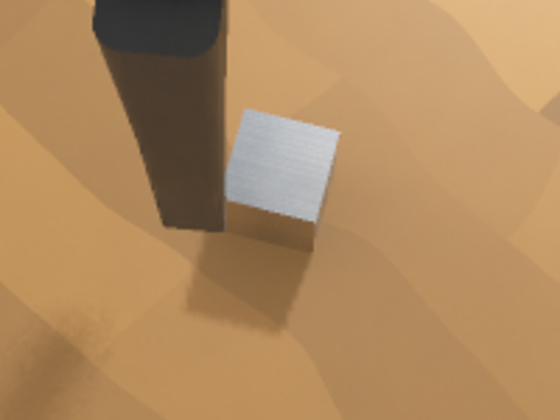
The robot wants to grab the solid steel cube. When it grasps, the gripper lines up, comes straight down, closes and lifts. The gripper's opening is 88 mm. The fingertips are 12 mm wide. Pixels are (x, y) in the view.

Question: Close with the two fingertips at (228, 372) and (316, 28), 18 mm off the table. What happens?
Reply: It's held firmly, and lifts cleanly.
